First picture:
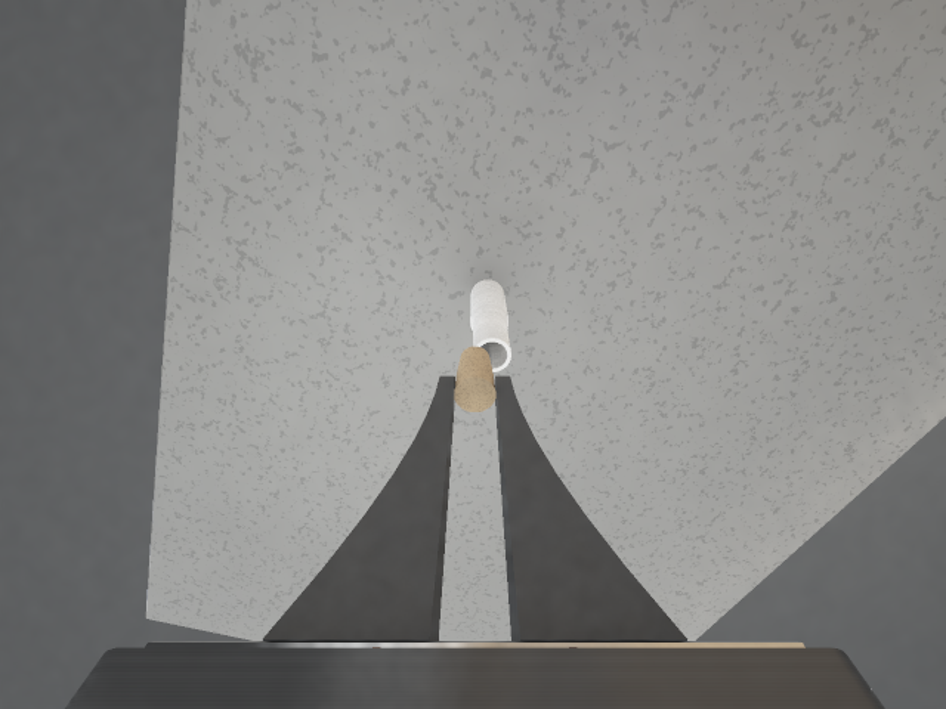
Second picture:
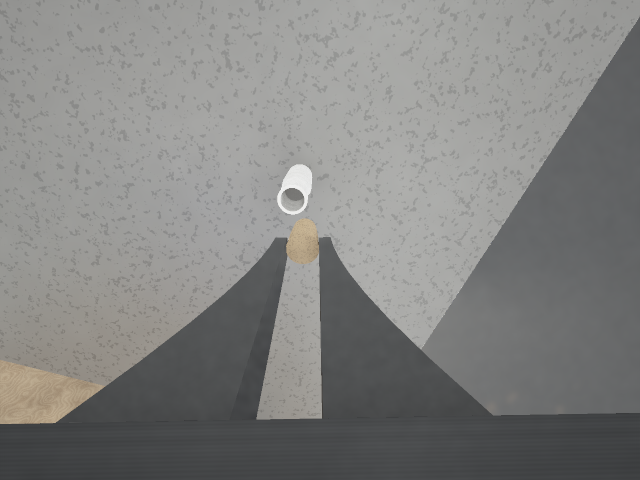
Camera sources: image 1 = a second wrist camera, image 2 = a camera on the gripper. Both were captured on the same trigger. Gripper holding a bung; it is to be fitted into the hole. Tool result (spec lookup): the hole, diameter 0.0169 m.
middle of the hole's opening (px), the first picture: [492, 355]
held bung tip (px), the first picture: [475, 359]
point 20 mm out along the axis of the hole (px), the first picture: [493, 374]
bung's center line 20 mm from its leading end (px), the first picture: [475, 381]
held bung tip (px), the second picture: [304, 229]
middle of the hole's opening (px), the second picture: [292, 199]
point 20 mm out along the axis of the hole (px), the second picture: [289, 207]
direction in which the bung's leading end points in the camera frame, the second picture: [-0.02, -0.36, 0.93]
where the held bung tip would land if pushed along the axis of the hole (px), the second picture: [306, 216]
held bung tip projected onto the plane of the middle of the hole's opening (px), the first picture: [475, 335]

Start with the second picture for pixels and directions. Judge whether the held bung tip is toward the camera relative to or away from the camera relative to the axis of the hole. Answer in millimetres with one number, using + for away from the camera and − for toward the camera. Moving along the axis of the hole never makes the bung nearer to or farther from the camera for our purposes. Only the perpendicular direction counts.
9.8

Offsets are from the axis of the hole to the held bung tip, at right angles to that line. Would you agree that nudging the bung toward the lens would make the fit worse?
No

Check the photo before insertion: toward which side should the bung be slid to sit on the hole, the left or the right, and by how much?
The left, 12.0 mm

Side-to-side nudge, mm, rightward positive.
-12.0 mm

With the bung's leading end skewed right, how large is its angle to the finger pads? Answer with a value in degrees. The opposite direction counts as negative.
0

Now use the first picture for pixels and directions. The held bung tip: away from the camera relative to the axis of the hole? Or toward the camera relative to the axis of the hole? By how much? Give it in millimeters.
12.6 mm toward
